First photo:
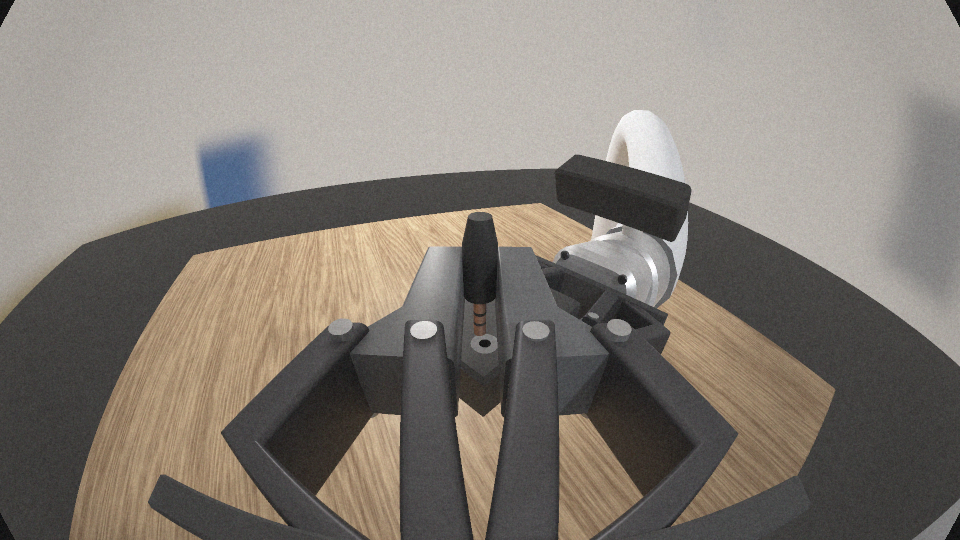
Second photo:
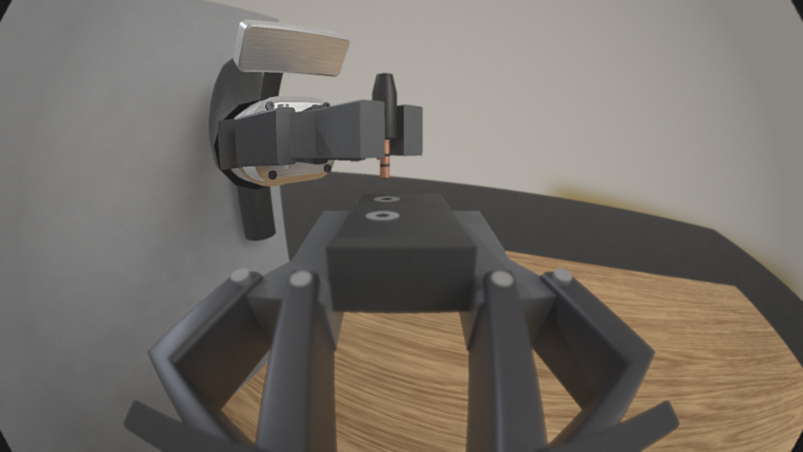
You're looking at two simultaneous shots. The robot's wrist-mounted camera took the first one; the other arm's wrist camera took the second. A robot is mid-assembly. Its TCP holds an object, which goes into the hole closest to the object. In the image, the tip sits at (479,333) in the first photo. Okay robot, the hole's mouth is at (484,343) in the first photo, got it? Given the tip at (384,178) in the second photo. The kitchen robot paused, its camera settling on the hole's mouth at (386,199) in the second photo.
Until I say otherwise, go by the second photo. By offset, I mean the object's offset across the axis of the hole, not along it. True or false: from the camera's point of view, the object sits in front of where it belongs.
False
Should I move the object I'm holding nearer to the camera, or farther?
I should move it nearer.
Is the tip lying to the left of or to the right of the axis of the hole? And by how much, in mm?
left, 0.5 mm
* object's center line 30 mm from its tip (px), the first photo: (480,240)
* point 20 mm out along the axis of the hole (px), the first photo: (485,290)
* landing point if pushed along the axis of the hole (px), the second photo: (385,197)
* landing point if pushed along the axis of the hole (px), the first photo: (479,349)
